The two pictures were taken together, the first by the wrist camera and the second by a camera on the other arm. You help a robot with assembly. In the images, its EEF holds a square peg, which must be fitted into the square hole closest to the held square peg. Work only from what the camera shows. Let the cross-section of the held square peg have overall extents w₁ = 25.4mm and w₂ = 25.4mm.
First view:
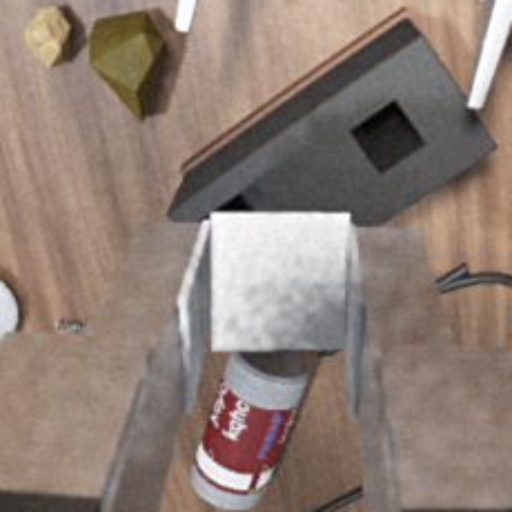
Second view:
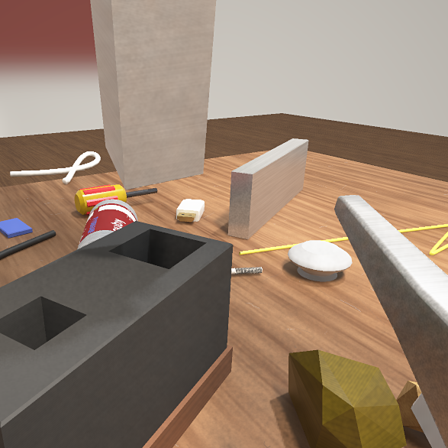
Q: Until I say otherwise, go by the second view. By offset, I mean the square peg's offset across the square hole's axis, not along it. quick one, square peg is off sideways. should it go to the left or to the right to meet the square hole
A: to the right
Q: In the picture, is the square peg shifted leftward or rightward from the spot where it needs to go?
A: It's shifted leftward.
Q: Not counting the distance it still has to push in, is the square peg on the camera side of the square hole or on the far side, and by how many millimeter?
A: On the camera side, 8 mm.
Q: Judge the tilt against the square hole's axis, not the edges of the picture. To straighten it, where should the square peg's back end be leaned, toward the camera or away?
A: It should be leaned away from the camera.
